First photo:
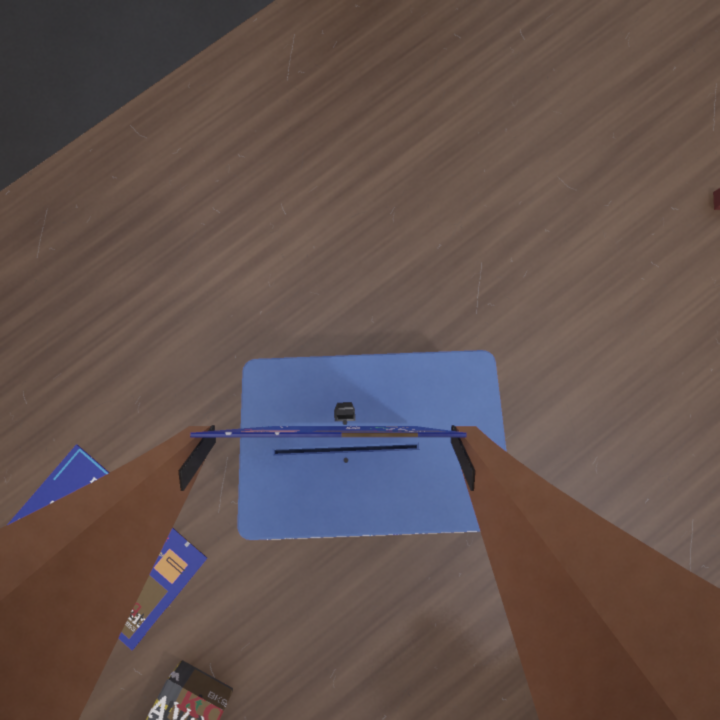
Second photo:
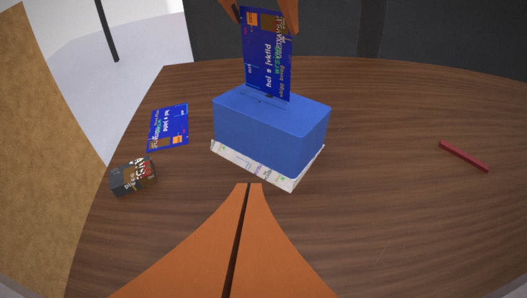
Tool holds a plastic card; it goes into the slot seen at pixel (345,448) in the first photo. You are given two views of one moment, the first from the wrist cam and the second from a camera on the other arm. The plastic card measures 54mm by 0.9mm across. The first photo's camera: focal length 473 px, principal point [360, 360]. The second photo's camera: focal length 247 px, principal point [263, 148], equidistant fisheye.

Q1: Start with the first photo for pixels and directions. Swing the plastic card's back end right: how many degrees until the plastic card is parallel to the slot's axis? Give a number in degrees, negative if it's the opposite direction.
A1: -1
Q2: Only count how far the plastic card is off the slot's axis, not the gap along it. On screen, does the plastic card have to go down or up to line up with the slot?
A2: Down
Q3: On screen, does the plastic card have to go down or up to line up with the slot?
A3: Down
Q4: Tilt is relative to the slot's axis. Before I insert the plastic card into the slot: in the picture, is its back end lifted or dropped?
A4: Dropped
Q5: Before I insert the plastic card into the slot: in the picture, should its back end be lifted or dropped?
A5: Lifted
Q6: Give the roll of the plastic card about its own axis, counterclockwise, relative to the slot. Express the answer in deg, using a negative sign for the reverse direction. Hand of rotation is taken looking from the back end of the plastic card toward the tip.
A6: -2
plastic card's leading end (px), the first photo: [343, 427]
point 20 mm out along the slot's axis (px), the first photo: [343, 443]
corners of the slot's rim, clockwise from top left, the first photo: [276, 449], [415, 444], [415, 448], [276, 453]
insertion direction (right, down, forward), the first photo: [0.01, 0.28, 0.96]
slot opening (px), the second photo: [262, 100]
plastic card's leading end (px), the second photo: [266, 93]
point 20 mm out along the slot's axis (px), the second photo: [263, 82]
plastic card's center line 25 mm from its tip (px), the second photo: [265, 71]
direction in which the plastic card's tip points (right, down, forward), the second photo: [0.03, 0.69, 0.72]
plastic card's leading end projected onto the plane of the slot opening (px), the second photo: [266, 97]
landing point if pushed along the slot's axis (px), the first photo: [344, 429]
